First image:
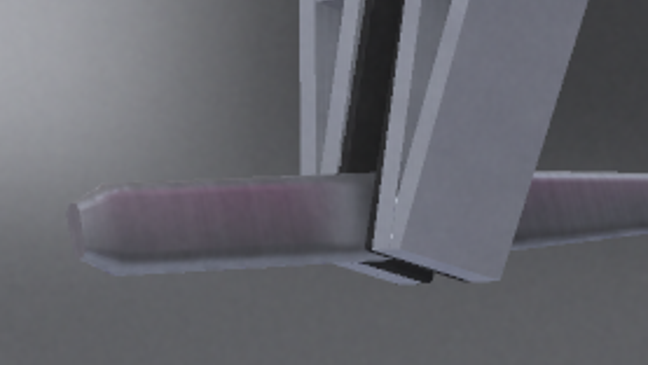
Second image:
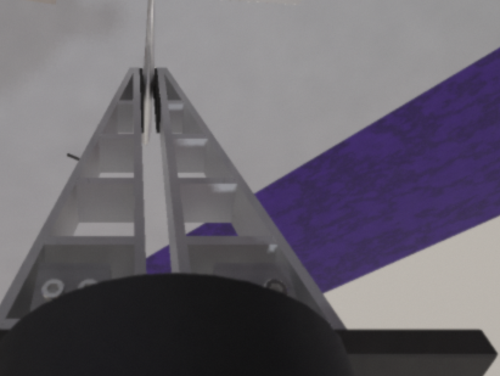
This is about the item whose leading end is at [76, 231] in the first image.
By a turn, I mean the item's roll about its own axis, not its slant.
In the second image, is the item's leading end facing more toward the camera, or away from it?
away
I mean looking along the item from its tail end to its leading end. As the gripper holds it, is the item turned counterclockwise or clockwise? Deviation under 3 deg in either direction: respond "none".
clockwise
